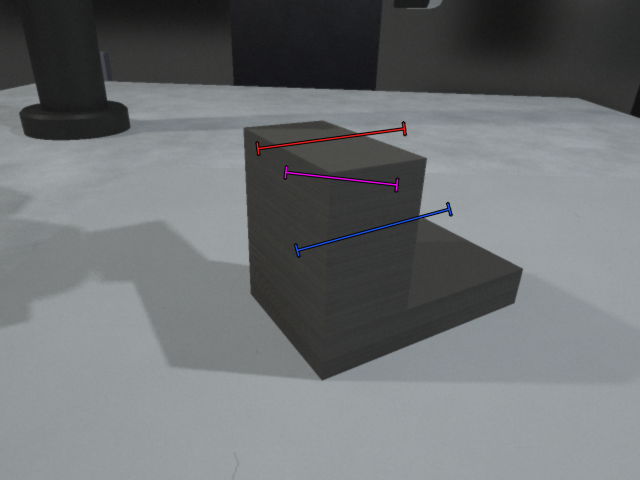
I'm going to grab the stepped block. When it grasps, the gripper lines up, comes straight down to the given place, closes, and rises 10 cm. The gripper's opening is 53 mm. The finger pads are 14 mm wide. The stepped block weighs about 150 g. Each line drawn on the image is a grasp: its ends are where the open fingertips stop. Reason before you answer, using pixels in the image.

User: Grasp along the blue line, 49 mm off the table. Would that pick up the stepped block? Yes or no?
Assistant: Open fingertips: (297, 250) and (449, 209)
Way in: clear.
The fingers overlap it by 16 mm from their tips.
Width at the pads: 31 mm
Once gripped, the pads press on it head-on.
Weight: about 150 g
Center of mass: (354, 250), 30 mm horizontally from the middle of where it's gripped
The pads can hold that.
Answer: Yes
